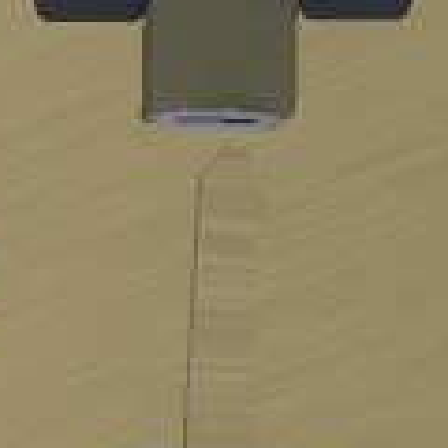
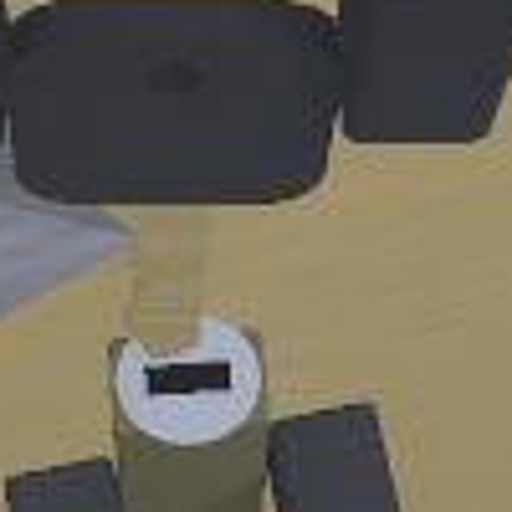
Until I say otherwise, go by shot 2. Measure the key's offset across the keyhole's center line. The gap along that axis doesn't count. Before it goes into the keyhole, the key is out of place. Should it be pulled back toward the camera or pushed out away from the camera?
Pulled back
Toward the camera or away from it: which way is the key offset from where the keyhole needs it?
Away
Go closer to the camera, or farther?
Closer.
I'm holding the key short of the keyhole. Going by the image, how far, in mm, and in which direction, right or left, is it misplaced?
2 mm, left
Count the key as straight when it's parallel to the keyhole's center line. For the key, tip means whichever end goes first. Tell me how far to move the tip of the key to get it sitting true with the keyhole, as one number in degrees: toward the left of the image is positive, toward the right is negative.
-2.3°
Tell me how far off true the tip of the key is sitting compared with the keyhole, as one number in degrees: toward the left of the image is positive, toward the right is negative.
2.3°
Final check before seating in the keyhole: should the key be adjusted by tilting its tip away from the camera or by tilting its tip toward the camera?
It should be adjusted by tilting its tip 2.2° toward the camera.
